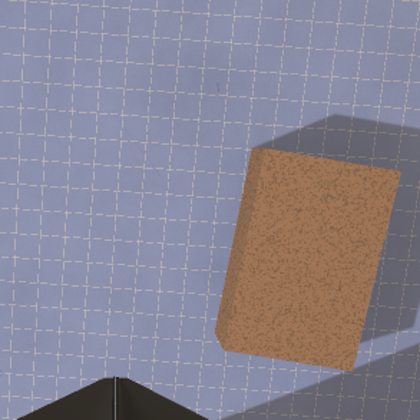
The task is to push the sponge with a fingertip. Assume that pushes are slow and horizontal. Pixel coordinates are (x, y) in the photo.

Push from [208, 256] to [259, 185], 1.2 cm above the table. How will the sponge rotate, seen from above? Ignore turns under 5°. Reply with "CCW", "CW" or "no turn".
CW

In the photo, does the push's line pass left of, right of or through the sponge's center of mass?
Left of it

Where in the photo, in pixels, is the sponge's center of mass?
[301, 257]
